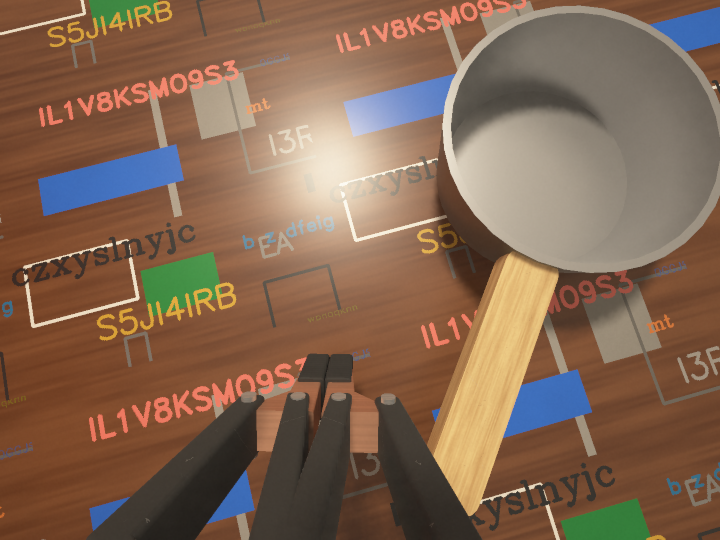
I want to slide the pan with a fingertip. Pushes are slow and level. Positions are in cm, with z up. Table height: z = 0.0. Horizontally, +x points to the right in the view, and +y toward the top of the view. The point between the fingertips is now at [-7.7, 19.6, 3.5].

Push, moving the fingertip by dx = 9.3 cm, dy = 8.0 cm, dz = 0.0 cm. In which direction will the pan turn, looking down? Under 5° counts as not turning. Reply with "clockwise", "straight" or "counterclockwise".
straight

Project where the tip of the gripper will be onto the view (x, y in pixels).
[541, 187]
